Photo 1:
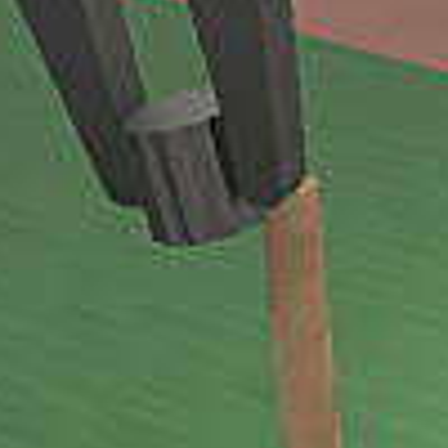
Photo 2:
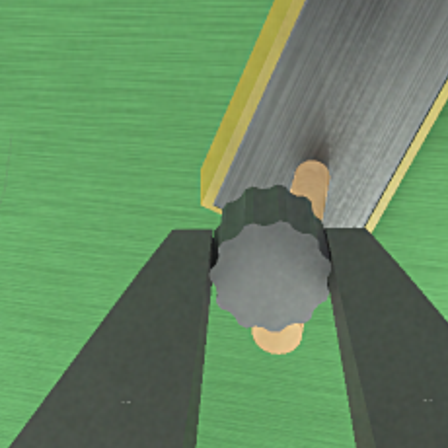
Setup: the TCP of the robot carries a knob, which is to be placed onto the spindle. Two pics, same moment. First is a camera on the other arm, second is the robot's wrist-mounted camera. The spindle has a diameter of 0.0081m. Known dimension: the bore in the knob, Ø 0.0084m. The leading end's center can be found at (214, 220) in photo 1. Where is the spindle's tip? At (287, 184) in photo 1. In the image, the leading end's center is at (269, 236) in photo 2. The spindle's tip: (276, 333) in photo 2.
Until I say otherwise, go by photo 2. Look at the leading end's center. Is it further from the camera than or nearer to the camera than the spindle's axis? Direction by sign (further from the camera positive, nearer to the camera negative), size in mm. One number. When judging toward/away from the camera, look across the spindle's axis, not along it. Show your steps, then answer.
Photo 2: leading end at (269, 236), spindle at (276, 333)
Photo 1: leading end at (214, 220), spindle at (287, 184)
Let g be the gap along the axis, d the offset away from photo 2's camera, and s the offset to the right in photo 2
s ≈ -4.9 mm
In photo 2 it looks -14.0 mm out along the axis: 0.54 g + 0.84 d + 0.03 s = -14.0
In photo 1 it looks -3.7 mm out along the axis: 0.94 g + 0.22 d + 0.25 s = -3.7
Solving: g = 1.4 mm, d = -17.4 mm
Answer: -17.4

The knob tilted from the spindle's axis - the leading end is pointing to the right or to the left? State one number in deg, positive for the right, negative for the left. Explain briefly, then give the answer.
Leading end at (269, 236)
10 mm back along its center line: (270, 262)
If it were straight, that would be at (260, 266)
The difference has a component of 8.8 px to the right
At about 7.09 px/mm, that's 8.8 / 7.09 = 1.2 mm
Its tail end leans asin(1.2 / 10) = 7° that way, so its leading end points to the left
Answer: -7
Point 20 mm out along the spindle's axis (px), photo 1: (274, 40)
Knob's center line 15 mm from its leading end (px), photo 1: (183, 111)
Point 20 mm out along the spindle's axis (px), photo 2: (259, 408)
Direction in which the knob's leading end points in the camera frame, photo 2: [0.00, -0.38, 0.93]
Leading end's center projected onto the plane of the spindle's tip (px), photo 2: (270, 232)
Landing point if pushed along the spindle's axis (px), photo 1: (215, 231)

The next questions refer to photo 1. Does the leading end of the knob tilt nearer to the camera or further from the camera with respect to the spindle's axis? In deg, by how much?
Nearer, 1°

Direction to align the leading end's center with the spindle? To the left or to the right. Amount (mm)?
Right, 9.9 mm
